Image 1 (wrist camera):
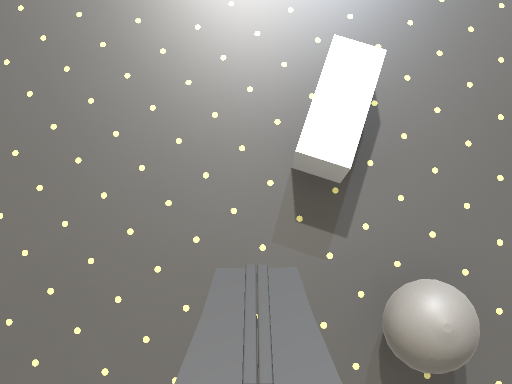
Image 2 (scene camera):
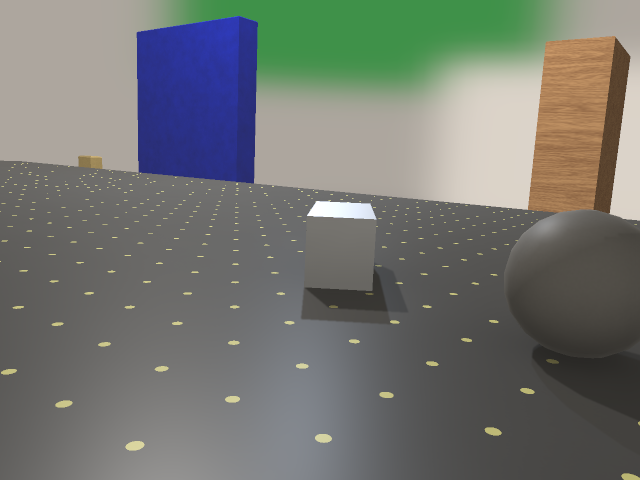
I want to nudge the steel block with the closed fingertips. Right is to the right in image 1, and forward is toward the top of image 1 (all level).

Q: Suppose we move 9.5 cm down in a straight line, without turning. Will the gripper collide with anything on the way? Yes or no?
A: No
